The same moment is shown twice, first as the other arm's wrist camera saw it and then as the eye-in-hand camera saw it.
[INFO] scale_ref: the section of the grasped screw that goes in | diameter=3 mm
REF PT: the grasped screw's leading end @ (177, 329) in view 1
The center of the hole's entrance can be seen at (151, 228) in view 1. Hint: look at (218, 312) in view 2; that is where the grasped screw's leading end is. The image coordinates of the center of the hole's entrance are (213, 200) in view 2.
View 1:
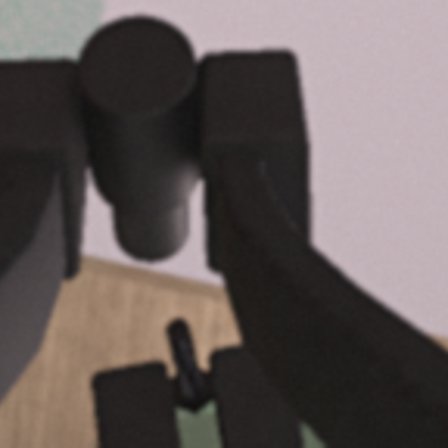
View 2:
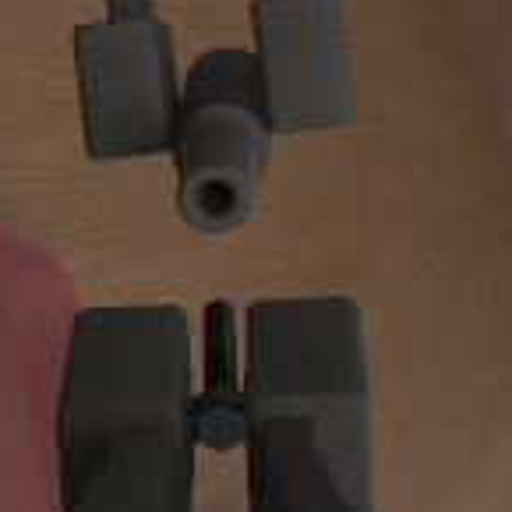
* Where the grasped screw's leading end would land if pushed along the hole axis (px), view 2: (232, 200)
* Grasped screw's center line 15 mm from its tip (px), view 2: (221, 405)
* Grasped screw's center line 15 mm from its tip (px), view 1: (190, 383)
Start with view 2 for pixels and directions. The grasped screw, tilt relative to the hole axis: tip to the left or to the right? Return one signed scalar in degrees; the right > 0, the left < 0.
-4.3
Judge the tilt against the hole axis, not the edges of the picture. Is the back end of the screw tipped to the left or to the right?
right
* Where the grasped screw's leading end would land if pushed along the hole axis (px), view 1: (169, 225)
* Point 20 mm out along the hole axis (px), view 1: (159, 319)
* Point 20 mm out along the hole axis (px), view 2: (200, 295)
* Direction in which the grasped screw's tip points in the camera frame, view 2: [-0.05, -0.27, 0.96]
